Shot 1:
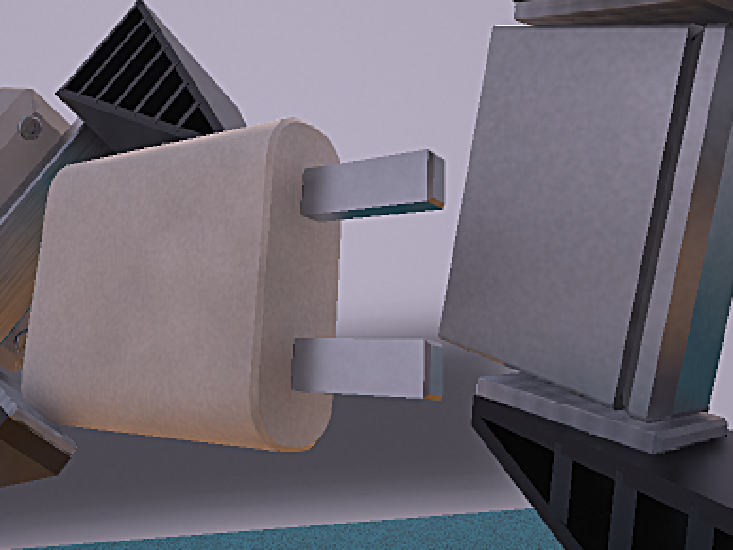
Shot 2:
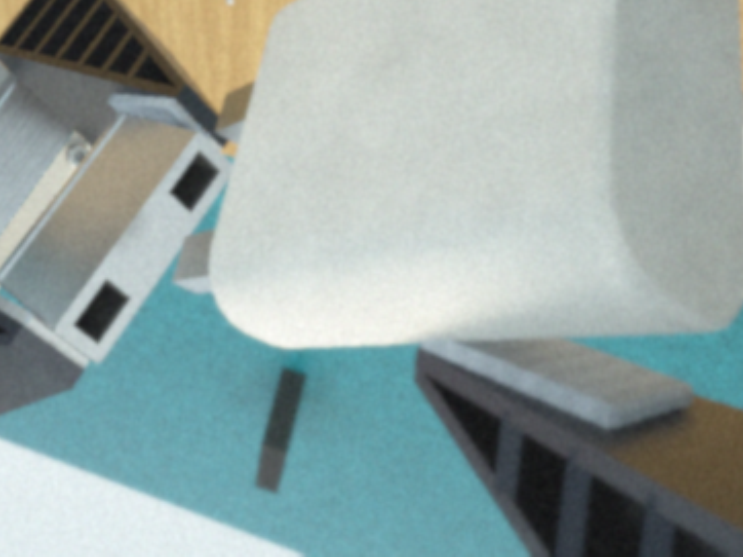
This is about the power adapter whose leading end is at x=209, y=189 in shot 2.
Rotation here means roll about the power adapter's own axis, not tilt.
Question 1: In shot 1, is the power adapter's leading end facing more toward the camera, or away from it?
toward
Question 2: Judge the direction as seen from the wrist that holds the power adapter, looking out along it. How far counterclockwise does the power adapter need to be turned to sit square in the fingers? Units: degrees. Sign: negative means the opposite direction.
24
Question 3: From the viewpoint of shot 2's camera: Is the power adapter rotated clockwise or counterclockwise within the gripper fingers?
clockwise
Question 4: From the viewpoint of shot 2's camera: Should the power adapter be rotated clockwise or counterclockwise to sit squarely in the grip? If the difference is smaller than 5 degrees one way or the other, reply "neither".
counterclockwise
